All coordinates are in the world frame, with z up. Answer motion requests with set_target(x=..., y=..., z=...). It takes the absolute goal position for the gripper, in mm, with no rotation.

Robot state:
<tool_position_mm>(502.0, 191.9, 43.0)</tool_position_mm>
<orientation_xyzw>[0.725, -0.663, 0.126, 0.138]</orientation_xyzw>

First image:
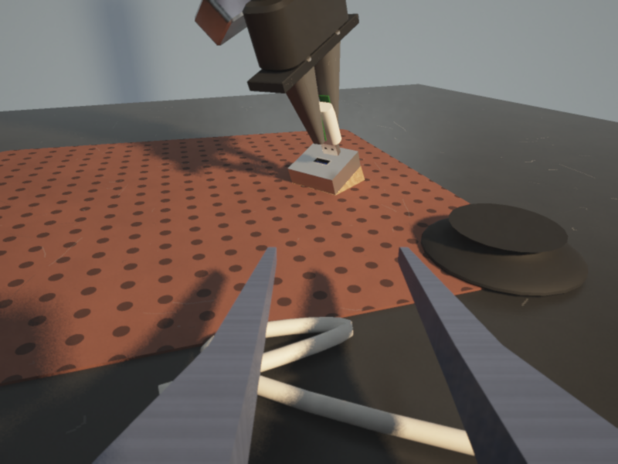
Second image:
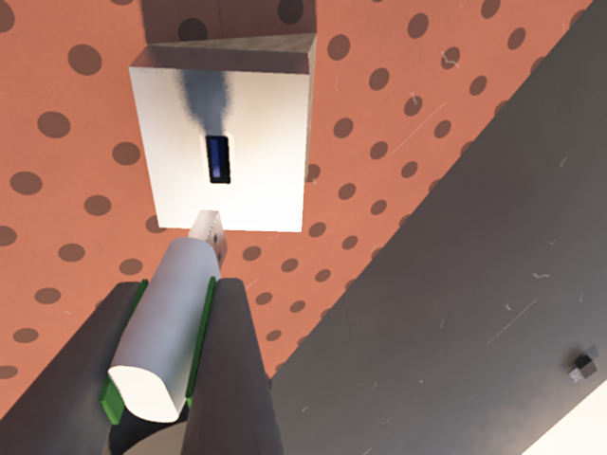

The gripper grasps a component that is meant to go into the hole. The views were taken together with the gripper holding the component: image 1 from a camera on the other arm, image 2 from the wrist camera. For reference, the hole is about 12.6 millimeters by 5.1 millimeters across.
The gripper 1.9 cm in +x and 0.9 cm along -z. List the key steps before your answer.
Now at (502.0, 191.9, 43.0)
Move by (19.0, 0.0, -9.0)
x: 502.0 + 19.0 = 521.0
y: 191.9 + 0.0 = 191.9
z: 43.0 - 9.0 = 34.0
Answer: set_target(x=521.0, y=191.9, z=34.0)
